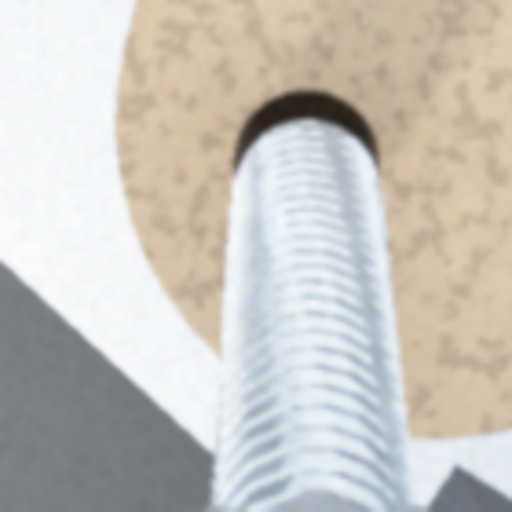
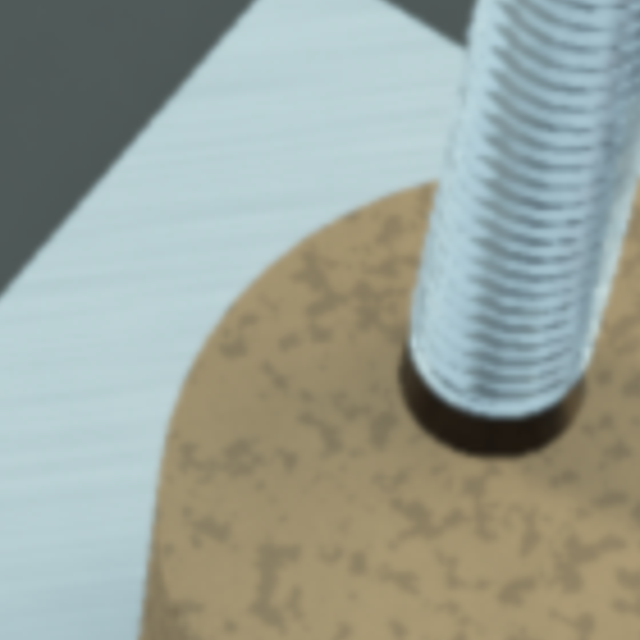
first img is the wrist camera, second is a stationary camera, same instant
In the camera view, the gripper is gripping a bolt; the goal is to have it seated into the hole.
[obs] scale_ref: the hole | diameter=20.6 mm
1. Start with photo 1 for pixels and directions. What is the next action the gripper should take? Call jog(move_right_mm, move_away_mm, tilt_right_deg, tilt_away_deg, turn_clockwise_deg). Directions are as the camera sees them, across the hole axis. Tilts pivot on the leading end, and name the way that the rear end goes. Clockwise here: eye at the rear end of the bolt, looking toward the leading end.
jog(0.0, -0.3, 0, 0, 0)
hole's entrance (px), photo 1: (306, 163)
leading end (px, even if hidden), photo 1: (307, 190)
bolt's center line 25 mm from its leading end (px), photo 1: (309, 287)
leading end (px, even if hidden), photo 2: (498, 342)
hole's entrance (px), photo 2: (492, 378)
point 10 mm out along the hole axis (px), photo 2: (504, 329)
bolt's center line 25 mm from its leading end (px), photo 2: (529, 213)
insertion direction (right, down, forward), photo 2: [0.00, 0.36, 0.93]
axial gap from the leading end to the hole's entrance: 7.5 mm
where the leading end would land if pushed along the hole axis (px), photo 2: (489, 378)
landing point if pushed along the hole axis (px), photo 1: (306, 165)
